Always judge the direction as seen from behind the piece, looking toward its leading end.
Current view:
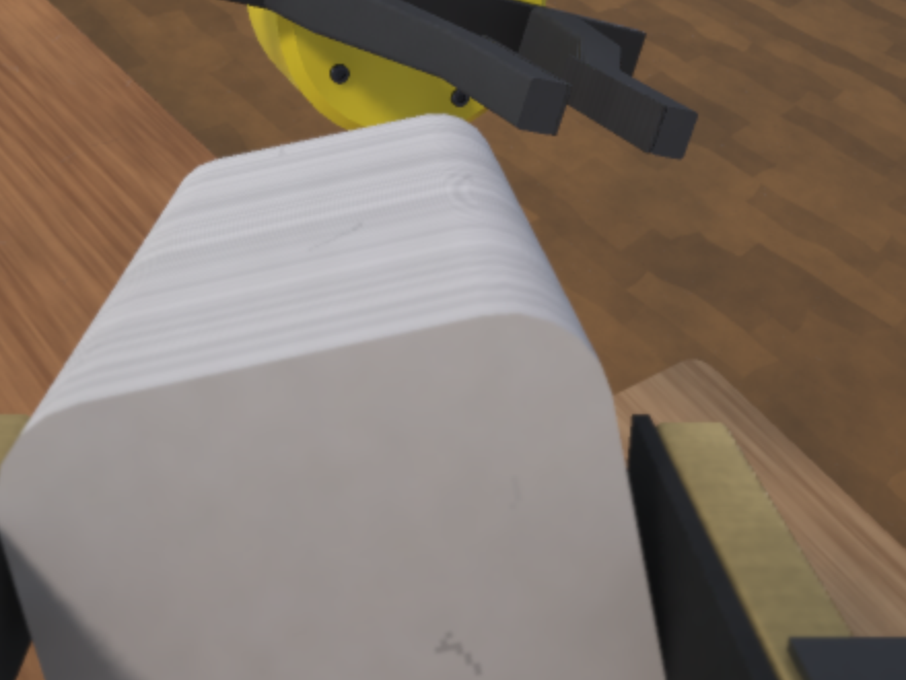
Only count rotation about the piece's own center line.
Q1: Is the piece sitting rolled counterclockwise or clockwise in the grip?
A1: counterclockwise

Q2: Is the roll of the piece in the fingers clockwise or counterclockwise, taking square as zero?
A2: counterclockwise
